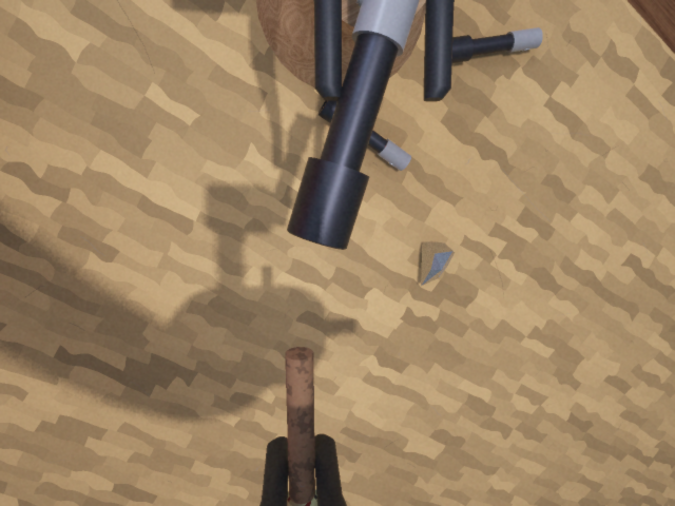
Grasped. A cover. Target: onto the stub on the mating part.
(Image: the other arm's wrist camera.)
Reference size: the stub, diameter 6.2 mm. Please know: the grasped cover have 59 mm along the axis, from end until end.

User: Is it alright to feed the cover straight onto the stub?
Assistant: No. Swing the cover's back end 18° left and 5° to the near side, pivoting on its leading end. Shift the cover 4.0 mm left and 3.6 mm to the near side. Then slide it straight on.
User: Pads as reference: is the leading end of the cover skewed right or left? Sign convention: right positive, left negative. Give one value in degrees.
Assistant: -18
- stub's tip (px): (299, 353)
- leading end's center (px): (316, 240)
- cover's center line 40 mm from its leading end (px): (375, 50)
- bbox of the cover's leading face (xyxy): [286, 230, 346, 250]
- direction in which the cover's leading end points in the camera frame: [-0.30, 0.95, 0.12]
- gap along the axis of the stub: 24.3 mm
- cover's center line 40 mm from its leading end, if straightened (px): (314, 33)
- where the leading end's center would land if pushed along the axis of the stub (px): (317, 345)
